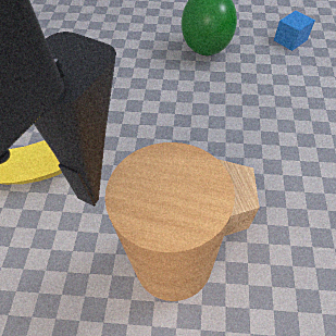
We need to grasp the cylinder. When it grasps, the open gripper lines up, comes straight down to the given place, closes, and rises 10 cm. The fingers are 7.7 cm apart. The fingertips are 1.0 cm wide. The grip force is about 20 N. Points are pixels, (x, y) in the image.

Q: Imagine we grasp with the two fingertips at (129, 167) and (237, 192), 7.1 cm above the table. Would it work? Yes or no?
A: No
